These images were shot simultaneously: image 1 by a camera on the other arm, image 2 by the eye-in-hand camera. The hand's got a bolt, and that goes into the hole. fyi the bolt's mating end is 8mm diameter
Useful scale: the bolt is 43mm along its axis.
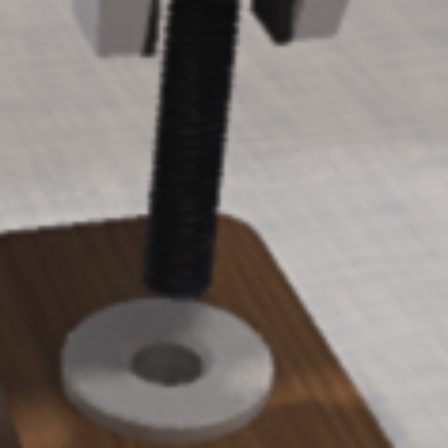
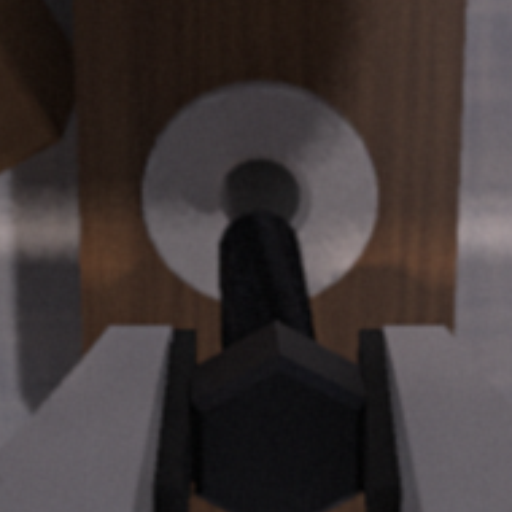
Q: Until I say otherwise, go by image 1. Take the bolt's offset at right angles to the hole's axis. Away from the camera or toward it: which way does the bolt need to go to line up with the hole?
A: away
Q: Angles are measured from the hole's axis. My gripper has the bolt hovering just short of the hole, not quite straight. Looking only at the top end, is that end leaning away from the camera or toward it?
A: Away from the camera.
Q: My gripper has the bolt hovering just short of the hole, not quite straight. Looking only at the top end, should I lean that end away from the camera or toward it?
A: Toward the camera.
